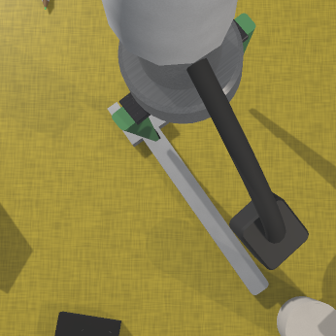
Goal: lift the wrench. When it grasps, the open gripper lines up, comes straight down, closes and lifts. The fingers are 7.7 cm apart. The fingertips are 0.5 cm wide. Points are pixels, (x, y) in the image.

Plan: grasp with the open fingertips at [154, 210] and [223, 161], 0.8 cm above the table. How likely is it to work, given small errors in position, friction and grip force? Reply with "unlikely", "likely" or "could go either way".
could go either way
